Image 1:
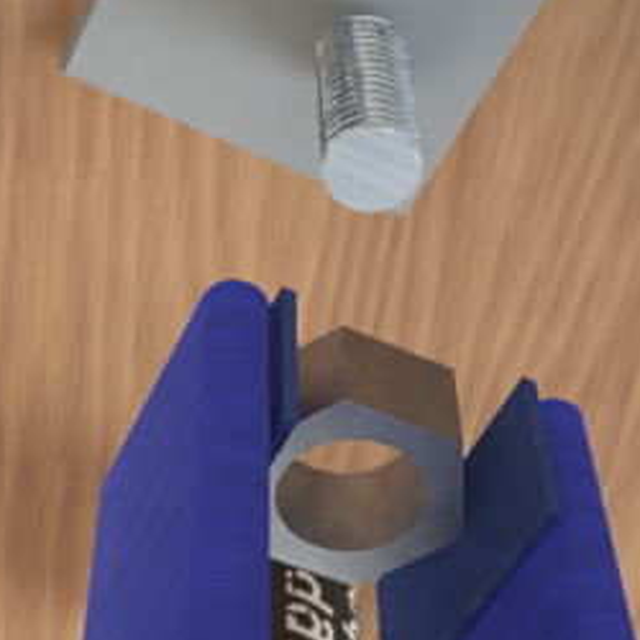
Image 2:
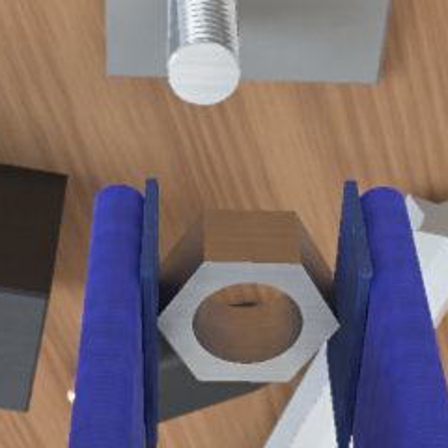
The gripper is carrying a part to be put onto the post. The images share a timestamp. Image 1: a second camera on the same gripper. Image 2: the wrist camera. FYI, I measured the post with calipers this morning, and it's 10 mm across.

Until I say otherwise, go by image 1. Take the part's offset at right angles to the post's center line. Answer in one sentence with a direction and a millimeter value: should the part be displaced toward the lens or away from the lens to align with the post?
It should be displaced 2.3 mm away from the lens.
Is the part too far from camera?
No
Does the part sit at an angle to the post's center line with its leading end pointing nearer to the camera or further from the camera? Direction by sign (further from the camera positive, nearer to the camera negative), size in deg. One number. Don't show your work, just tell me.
0.0
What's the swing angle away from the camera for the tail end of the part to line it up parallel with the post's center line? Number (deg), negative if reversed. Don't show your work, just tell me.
0.0
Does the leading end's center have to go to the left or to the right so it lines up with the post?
right
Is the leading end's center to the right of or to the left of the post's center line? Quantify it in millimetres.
left, 3.4 mm
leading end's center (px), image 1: (347, 419)
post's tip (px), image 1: (371, 171)
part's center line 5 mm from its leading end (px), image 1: (349, 464)
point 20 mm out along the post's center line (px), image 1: (381, 296)
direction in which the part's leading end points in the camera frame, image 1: [-0.02, -0.63, 0.78]
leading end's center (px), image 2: (244, 268)
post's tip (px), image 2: (204, 75)
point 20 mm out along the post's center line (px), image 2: (204, 164)
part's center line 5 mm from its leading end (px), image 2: (246, 300)
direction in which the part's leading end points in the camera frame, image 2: [-0.03, -0.61, 0.79]
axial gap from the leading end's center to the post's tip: 38.4 mm
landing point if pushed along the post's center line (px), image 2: (235, 77)
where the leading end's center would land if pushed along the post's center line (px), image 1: (334, 152)
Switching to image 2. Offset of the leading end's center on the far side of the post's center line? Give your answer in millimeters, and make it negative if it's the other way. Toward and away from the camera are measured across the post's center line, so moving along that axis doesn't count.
0.5
